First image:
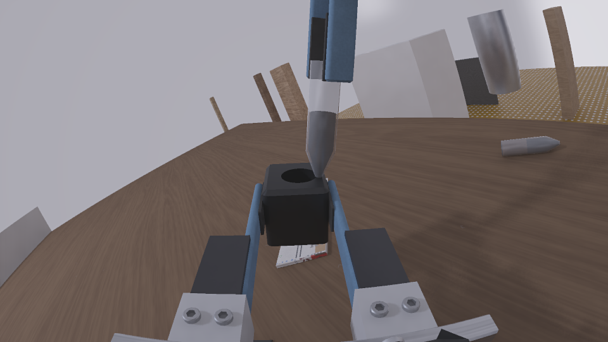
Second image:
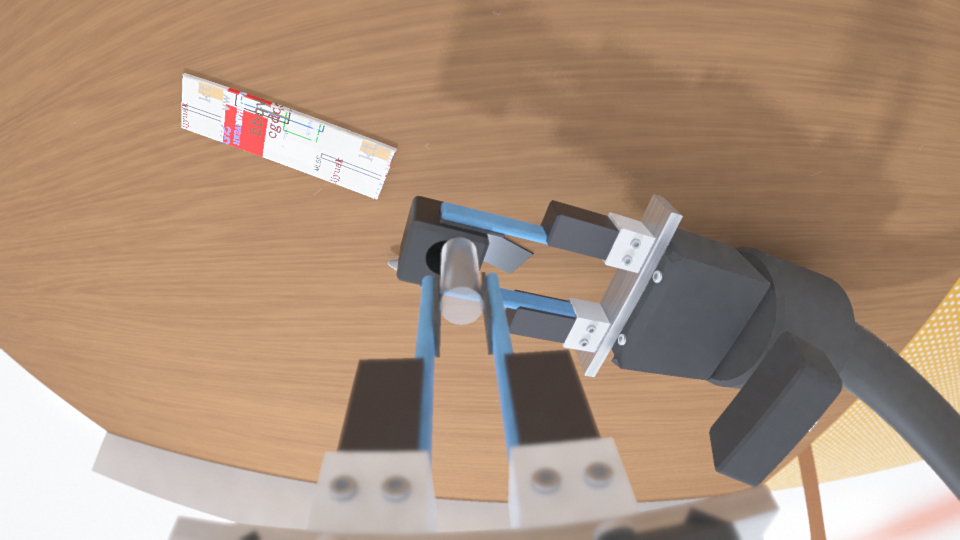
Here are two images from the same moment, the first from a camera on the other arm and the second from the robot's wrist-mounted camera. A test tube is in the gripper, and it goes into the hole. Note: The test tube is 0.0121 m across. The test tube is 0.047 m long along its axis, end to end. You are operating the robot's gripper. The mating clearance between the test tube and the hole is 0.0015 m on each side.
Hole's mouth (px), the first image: (298, 175)
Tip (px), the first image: (318, 176)
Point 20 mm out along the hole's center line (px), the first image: (297, 129)
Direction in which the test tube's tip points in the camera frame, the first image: [-0.05, 0.94, 0.34]
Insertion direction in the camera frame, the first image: [0.03, 0.92, 0.39]
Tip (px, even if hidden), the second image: (458, 241)
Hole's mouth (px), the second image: (445, 258)
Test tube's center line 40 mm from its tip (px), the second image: (461, 294)
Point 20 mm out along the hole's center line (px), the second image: (446, 287)
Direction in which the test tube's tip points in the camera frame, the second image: [-0.06, -0.43, 0.90]
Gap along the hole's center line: 0.3 mm
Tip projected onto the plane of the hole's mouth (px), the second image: (458, 241)
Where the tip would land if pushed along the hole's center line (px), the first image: (318, 177)
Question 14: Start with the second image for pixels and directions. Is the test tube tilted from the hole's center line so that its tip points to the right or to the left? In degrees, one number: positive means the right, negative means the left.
1
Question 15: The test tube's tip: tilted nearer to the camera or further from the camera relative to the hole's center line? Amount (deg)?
Further, 5°
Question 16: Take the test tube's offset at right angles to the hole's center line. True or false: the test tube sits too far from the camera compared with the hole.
False
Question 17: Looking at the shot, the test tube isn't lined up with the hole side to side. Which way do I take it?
Left
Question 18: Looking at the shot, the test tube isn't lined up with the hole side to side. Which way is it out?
Right
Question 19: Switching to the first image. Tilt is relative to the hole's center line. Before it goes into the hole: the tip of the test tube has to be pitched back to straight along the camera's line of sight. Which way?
Away from the lens
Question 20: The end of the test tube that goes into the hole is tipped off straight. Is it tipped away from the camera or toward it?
toward
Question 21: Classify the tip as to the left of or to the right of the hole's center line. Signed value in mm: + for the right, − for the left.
8.3
